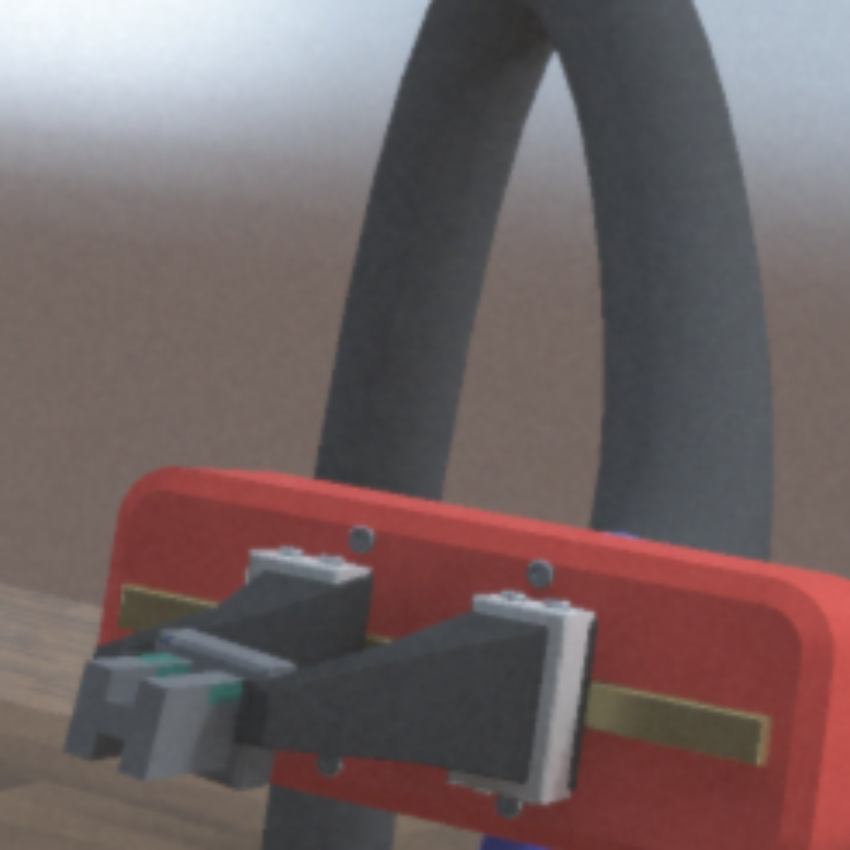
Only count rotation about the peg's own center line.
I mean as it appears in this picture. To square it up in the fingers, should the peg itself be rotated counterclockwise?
Yes
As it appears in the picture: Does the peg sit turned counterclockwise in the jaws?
No
